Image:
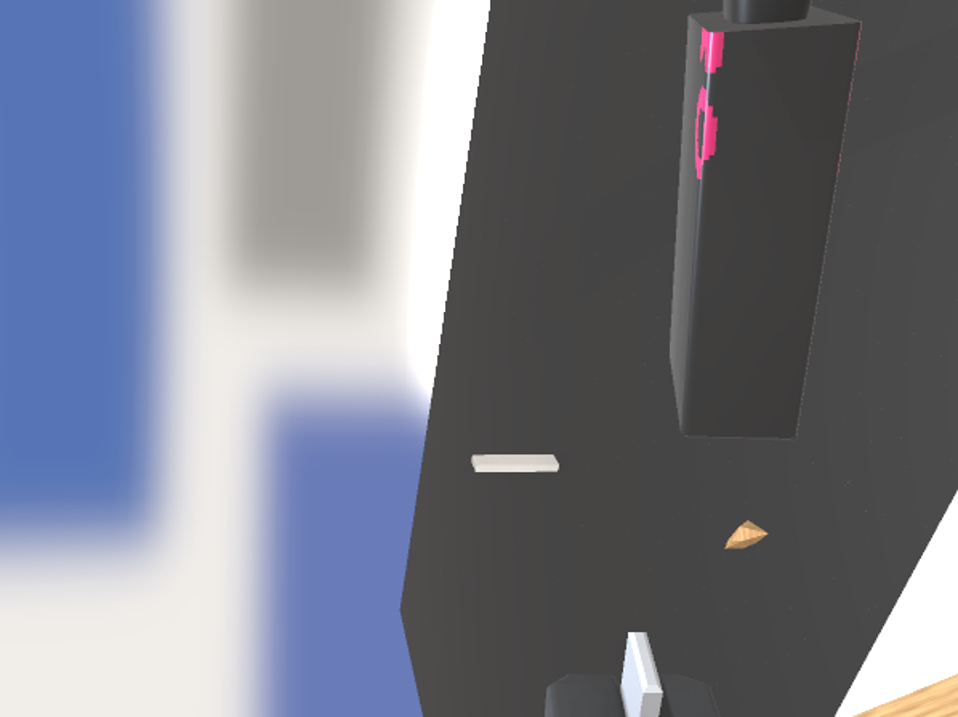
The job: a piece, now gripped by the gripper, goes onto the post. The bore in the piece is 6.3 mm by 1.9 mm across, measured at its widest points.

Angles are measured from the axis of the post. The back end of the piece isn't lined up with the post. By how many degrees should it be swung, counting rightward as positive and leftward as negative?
+4°
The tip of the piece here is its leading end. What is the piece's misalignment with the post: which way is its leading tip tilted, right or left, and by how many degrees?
Right, 4 degrees
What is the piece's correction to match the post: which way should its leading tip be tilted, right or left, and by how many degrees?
Left, 4 degrees
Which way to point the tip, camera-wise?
Toward the camera.
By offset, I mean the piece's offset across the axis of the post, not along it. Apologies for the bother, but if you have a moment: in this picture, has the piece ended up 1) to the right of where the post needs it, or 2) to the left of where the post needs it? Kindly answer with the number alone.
1
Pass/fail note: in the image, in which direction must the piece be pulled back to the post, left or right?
Left
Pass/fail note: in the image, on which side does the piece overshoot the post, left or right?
Right
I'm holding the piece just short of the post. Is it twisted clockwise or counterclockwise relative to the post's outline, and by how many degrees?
Clockwise, 9 degrees.
